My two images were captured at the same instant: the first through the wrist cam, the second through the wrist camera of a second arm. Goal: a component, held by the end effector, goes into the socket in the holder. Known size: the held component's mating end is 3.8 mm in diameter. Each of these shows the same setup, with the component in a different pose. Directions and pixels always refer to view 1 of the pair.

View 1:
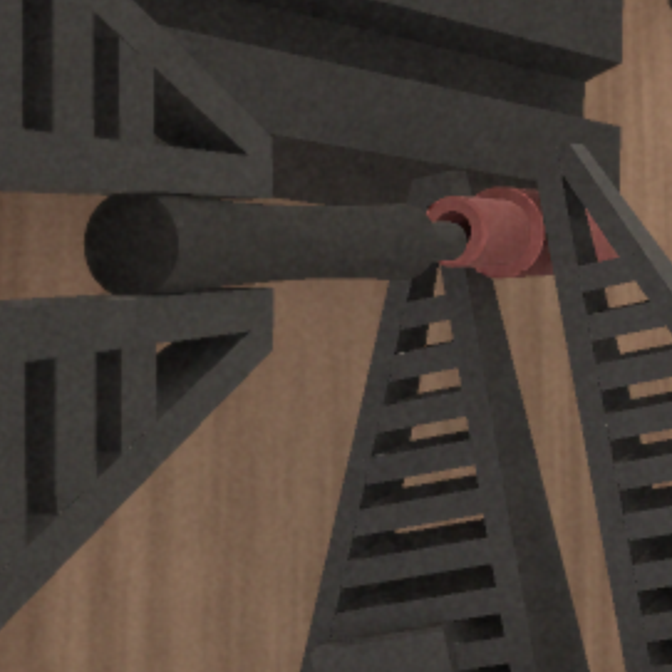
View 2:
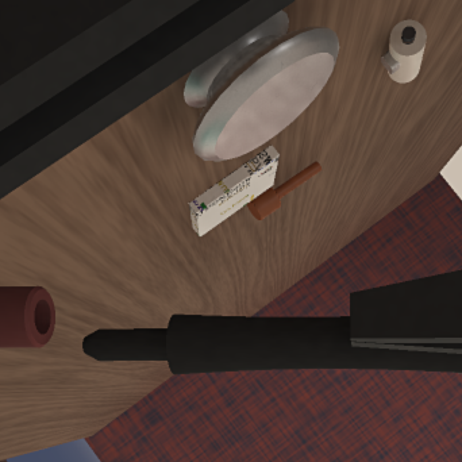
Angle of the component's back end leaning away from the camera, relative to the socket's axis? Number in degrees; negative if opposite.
1
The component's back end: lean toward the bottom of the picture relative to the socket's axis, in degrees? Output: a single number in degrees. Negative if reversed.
0
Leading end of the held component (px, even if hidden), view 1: (457, 241)
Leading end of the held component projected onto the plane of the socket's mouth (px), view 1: (484, 241)
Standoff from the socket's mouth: 6.4 mm

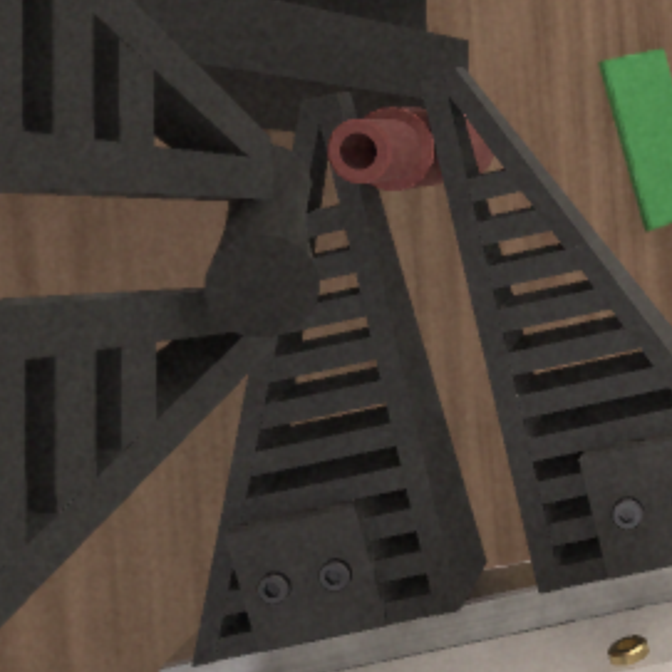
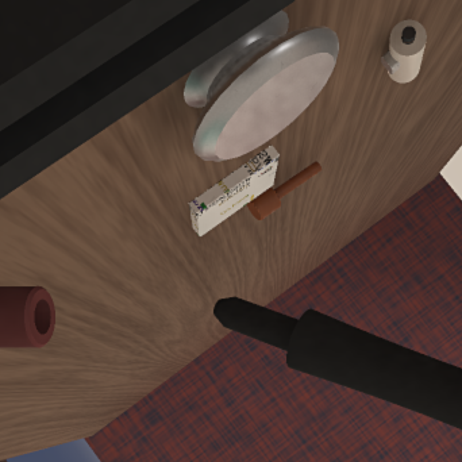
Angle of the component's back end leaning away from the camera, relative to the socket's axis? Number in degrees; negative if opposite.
-21
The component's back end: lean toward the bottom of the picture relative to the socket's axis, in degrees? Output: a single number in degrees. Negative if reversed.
10
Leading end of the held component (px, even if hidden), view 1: (270, 160)
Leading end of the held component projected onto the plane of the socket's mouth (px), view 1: (350, 155)
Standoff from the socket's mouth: 22.0 mm

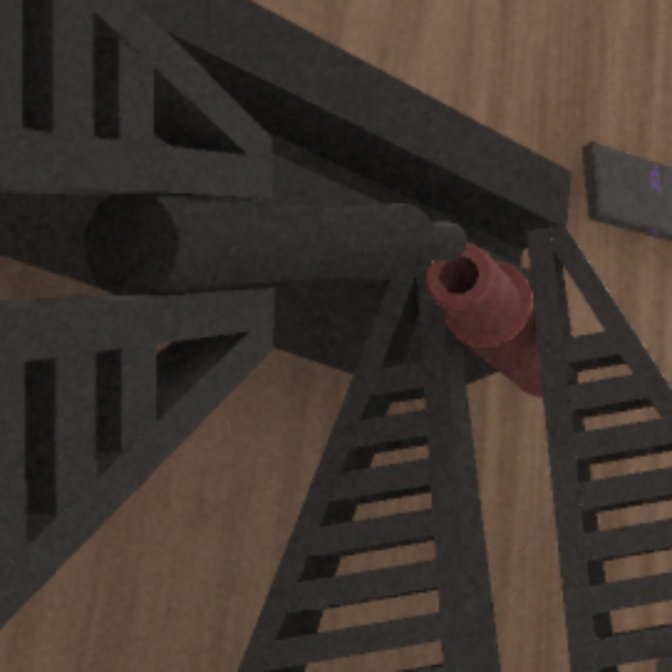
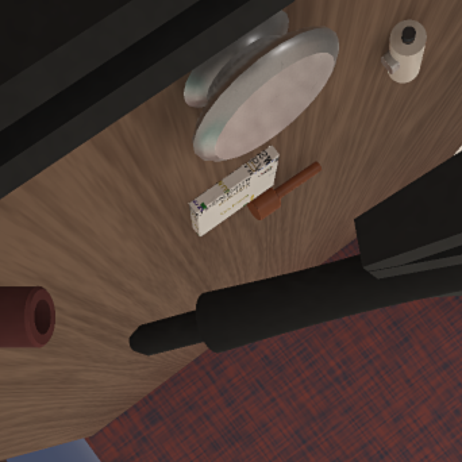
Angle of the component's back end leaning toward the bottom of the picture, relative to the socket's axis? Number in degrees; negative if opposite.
18
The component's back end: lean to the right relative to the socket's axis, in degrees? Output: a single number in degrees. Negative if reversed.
-10
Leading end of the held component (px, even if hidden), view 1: (457, 241)
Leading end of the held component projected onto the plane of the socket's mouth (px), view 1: (488, 274)
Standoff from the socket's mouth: 11.8 mm

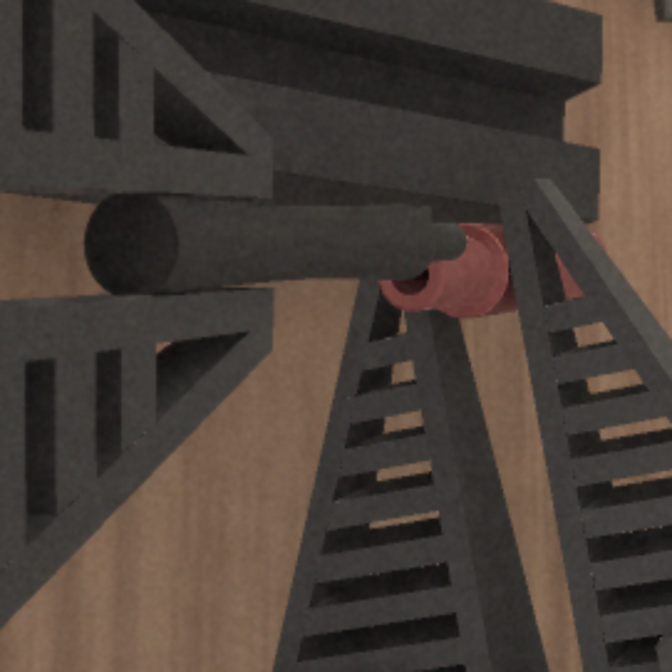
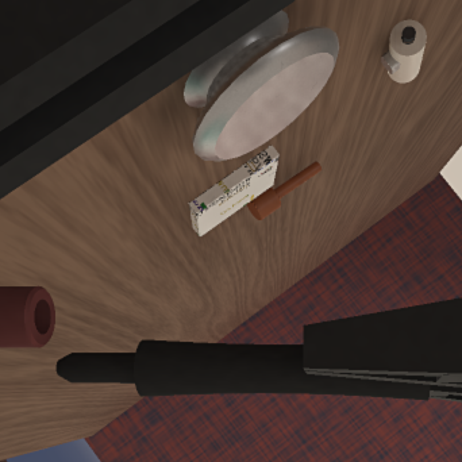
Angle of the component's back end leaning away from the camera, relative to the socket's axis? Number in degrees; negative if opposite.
0
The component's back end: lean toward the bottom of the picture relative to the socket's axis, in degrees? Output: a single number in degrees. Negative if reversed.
0
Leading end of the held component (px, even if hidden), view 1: (457, 241)
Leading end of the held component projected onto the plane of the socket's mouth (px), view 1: (462, 241)
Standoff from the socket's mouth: 1.2 mm

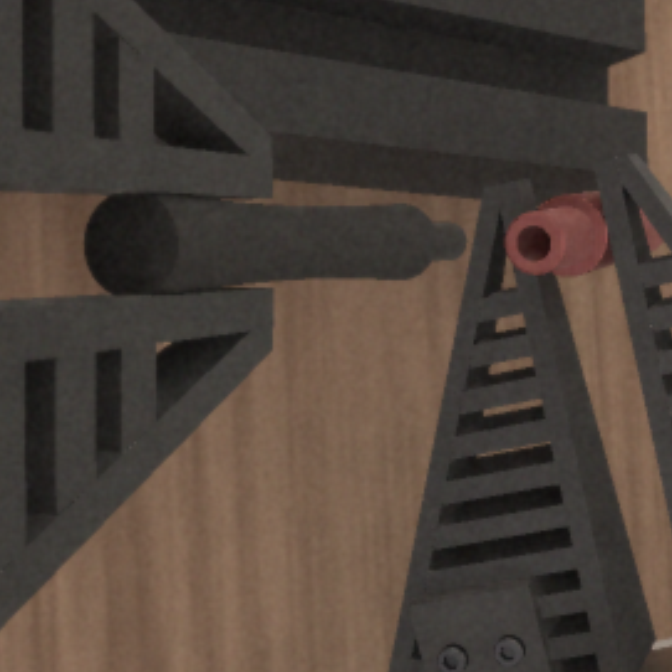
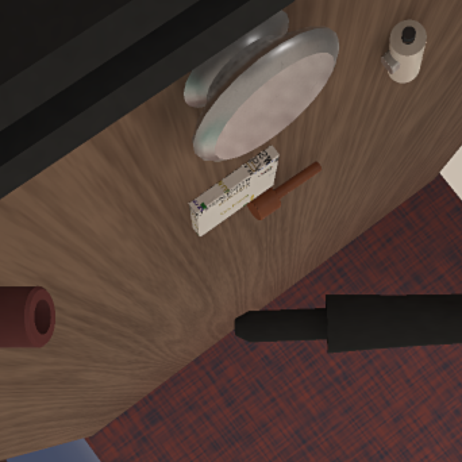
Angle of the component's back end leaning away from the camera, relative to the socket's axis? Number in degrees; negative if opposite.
2
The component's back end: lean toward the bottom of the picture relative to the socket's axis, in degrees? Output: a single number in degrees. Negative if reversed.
-5
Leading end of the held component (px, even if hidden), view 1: (457, 241)
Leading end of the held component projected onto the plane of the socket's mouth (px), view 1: (541, 226)
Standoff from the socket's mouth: 23.6 mm

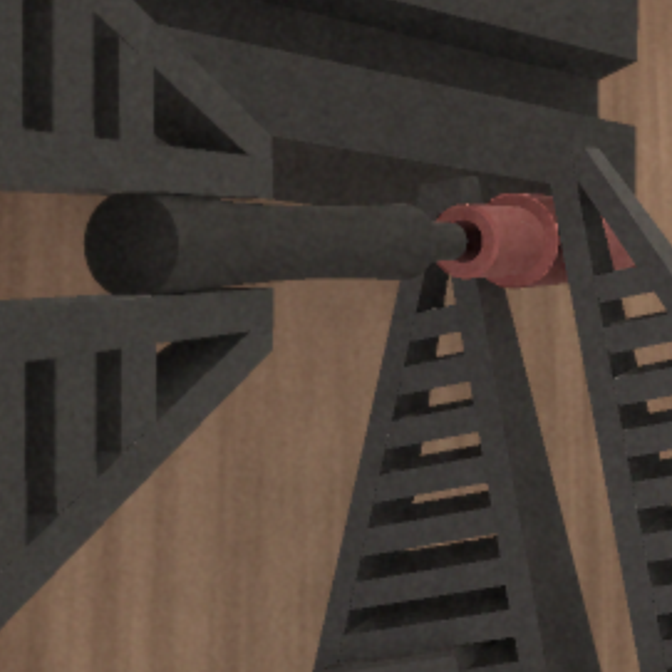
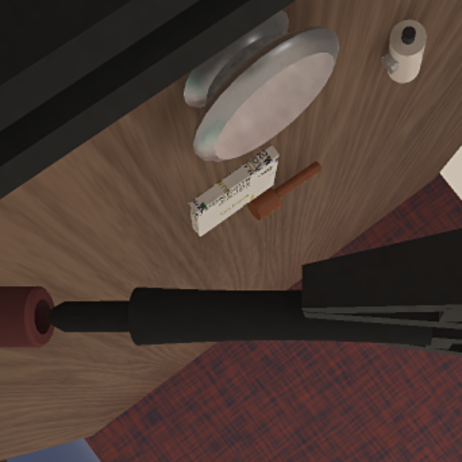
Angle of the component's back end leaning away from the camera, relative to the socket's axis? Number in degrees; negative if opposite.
0
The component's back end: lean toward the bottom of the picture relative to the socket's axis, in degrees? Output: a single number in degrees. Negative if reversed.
0
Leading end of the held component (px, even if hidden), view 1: (457, 241)
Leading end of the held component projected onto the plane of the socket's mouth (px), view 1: (463, 241)
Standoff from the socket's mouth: 1.3 mm
